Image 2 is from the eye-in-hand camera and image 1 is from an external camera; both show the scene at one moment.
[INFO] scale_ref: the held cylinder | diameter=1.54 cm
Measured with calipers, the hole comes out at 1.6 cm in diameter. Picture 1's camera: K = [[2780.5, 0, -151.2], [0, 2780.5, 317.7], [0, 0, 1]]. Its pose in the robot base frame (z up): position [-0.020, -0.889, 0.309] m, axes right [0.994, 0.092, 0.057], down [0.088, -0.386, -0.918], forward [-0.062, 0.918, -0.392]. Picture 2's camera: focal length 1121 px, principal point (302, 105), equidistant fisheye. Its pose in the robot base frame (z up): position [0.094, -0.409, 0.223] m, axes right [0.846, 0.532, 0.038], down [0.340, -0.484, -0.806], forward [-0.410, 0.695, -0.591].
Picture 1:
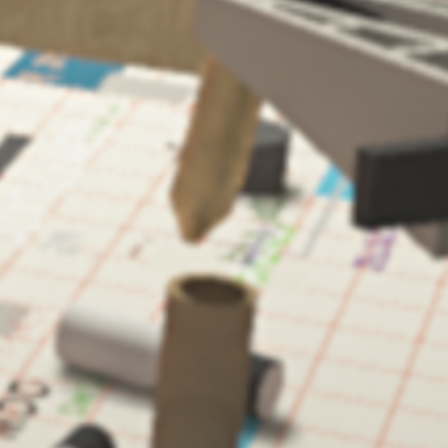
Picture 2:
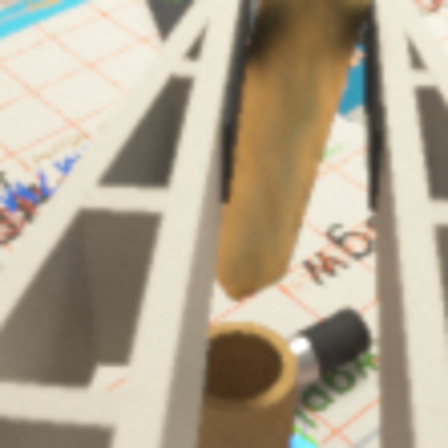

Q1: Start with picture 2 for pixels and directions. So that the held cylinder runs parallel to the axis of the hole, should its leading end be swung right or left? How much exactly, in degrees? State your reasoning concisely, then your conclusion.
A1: Leading end at (235, 293)
50 mm back along its center line: (298, 59)
If it were straight, that would be at (235, 51)
The difference has a component of 62.6 px right
At about 6.79 px/mm, that's 62.6 / 6.79 = 9.2 mm
Its top leans asin(9.2 / 50) = 11° that way, so its leading end points left
Answer: 11° right

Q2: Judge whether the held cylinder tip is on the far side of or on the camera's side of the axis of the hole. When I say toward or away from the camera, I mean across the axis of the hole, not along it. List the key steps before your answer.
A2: Picture 2: leading end at (235, 293), hole at (237, 364)
Picture 1: leading end at (189, 242), hole at (212, 289)
Let g be the gap along the axis, d the offset away from picture 2's camera, and s the offset to the right in picture 2
s ≈ -0.3 mm
In picture 2 it looks 12.5 mm out along the axis: 0.65 g + 0.76 d = 12.5
In picture 1 it looks 9.9 mm out along the axis: 0.93 g + 0.29 d + 0.23 s = 9.9
Solving: g = 7.6 mm, d = 9.9 mm
Answer: far side
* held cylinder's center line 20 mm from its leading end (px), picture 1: (212, 159)
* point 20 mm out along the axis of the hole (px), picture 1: (222, 206)
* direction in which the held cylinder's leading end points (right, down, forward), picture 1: [-0.22, 0.92, 0.31]
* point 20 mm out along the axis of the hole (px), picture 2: (237, 283)
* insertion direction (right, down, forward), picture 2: [-0.04, 0.81, 0.59]
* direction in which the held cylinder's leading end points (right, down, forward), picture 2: [-0.22, 0.78, 0.58]
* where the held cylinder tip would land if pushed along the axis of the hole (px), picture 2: (235, 322)
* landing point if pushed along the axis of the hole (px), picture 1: (186, 274)

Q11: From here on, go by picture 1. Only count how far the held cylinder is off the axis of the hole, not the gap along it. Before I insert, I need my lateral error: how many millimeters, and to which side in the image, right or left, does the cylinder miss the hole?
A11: 6.3 mm, left

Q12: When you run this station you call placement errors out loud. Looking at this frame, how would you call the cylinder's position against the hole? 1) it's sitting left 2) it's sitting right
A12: 1
